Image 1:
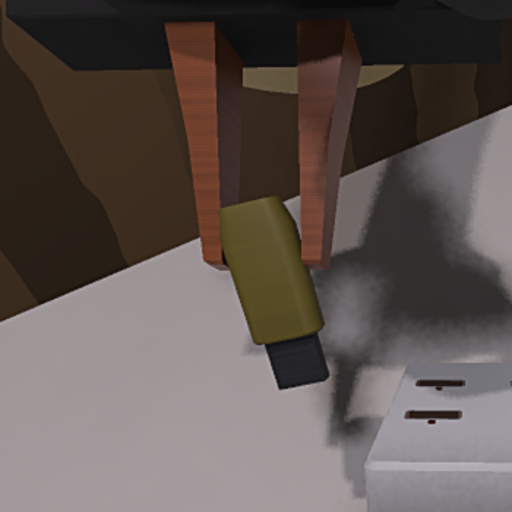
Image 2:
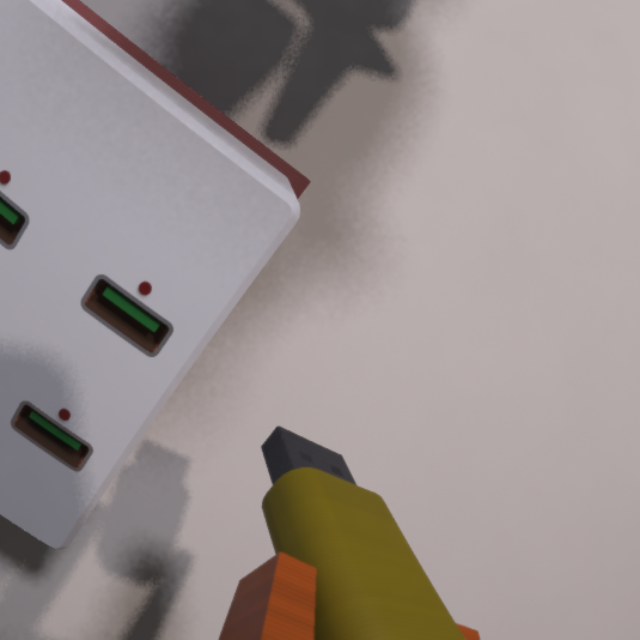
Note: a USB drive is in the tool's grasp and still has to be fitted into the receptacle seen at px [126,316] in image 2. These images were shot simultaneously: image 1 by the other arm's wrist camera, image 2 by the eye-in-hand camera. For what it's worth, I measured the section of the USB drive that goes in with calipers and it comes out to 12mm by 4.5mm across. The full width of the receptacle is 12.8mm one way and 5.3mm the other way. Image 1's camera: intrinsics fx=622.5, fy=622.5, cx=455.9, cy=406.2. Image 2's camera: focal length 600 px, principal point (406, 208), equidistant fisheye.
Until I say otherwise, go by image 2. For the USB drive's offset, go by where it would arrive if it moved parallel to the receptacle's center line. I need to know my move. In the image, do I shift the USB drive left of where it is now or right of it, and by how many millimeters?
Left of it, 28.8 mm
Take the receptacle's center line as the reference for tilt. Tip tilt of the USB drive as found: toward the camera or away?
As found, the tip is tilted 5° toward the camera.
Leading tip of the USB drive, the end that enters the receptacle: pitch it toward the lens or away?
Away
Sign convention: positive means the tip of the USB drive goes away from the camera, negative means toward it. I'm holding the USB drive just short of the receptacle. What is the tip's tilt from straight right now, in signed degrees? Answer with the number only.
-5
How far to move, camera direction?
11.8 mm toward the camera.
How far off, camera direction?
11.8 mm too far from the camera.
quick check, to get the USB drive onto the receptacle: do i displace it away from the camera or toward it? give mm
toward the camera, 11.8 mm
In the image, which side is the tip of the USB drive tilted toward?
Left
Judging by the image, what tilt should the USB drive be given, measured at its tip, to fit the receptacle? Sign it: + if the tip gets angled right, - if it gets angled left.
11°
